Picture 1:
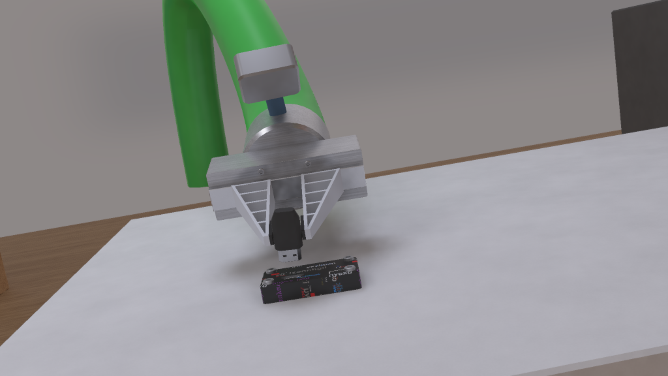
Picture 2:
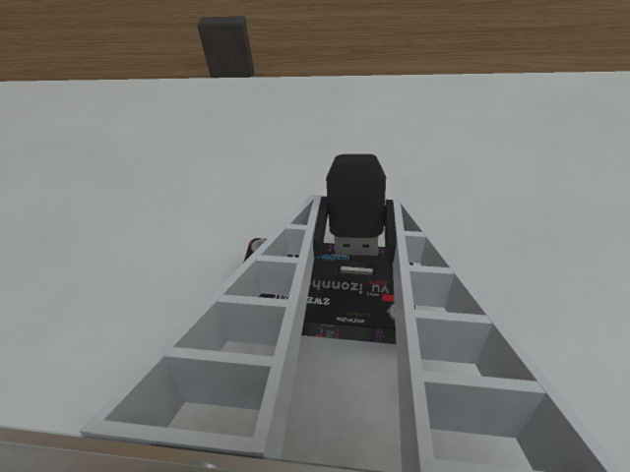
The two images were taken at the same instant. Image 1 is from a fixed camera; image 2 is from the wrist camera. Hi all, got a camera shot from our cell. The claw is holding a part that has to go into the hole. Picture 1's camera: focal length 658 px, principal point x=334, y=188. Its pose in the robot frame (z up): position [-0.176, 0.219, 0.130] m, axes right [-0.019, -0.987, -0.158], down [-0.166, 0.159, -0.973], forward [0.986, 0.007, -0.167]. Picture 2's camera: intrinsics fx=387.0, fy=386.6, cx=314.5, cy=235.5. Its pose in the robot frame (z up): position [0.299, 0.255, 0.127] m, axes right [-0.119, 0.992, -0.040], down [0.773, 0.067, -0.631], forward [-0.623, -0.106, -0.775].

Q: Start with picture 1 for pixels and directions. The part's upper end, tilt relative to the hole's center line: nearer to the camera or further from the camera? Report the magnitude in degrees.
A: nearer, 13°
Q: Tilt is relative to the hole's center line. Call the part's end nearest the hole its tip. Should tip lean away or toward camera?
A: toward
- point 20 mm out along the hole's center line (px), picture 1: x=287, y=245
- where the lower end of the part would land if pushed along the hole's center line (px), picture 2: x=355, y=268
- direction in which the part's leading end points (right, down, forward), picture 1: [0.09, 0.92, 0.38]
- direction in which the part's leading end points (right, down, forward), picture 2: [0.07, 0.79, 0.61]
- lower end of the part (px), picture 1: x=290, y=259
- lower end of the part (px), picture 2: x=356, y=251
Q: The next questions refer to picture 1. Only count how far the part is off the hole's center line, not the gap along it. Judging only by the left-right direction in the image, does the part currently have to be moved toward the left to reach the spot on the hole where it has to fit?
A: Yes
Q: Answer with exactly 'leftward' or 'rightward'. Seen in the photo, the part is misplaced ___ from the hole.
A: rightward
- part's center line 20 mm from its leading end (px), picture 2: x=356, y=201
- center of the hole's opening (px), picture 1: x=292, y=276
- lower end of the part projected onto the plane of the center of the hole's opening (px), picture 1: x=293, y=276
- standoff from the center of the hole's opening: 10.6 mm
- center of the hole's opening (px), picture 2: x=356, y=267
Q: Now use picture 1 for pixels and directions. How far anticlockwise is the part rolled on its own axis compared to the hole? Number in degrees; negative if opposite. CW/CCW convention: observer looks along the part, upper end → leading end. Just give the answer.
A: 0
